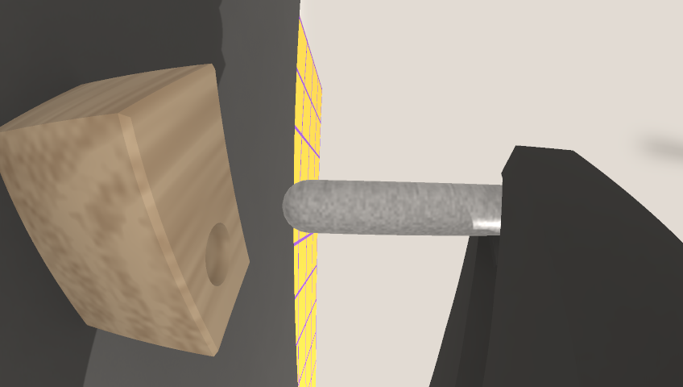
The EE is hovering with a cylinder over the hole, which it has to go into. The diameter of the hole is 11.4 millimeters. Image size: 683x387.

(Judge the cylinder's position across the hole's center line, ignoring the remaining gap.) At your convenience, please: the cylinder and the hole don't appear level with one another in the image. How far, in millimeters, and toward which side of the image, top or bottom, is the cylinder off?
Toward the top, 9 mm

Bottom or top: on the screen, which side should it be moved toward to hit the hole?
bottom

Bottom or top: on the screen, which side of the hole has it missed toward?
top

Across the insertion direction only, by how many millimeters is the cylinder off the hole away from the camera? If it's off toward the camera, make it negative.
+1 mm

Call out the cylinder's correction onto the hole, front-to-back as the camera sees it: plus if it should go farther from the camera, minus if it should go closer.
-1 mm

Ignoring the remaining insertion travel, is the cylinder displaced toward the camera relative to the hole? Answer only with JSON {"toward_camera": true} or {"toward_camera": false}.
{"toward_camera": false}
